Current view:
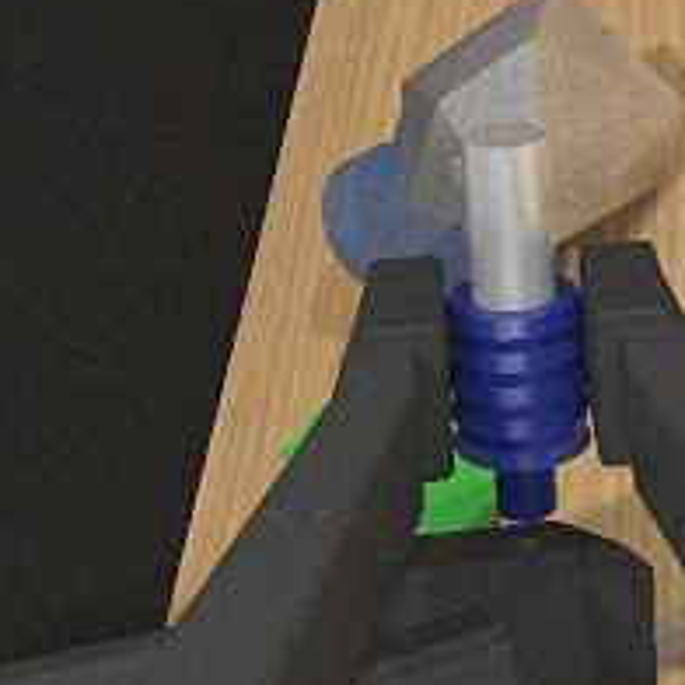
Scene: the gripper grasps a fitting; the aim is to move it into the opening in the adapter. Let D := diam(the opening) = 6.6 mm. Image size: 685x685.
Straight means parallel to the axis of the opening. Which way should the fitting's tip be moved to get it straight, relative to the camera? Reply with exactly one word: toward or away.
toward

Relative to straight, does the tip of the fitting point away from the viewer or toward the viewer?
away

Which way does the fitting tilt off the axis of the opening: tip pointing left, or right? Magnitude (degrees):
2° right

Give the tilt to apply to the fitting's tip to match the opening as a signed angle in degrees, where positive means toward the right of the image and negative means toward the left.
-2°

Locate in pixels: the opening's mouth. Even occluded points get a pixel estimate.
(526, 543)

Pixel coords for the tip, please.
(527, 507)

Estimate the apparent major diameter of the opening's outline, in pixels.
66

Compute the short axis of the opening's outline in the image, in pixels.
13

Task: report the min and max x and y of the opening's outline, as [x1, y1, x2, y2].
[493, 537, 559, 550]

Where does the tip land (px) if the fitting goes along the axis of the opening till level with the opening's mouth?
(527, 543)

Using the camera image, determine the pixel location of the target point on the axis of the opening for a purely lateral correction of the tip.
(525, 507)

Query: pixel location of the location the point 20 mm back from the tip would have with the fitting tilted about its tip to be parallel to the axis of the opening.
(523, 304)
